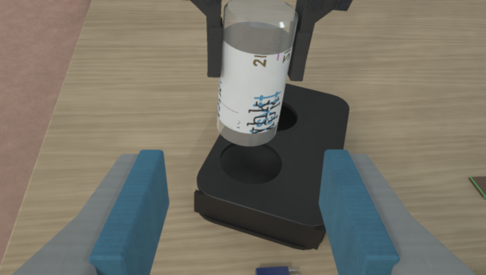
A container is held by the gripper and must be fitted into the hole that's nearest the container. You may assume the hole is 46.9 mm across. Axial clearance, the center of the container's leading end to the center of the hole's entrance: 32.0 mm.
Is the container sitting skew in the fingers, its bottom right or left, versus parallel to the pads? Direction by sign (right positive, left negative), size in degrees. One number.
0
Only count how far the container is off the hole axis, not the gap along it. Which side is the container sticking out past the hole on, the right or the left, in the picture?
left
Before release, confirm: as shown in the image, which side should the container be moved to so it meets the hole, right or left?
Right
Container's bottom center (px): (246, 128)
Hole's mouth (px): (251, 160)
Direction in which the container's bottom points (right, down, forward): [-0.09, 0.75, 0.65]
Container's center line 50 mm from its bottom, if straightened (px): (254, 64)
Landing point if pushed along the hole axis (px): (242, 161)
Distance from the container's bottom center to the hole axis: 0.0066 m
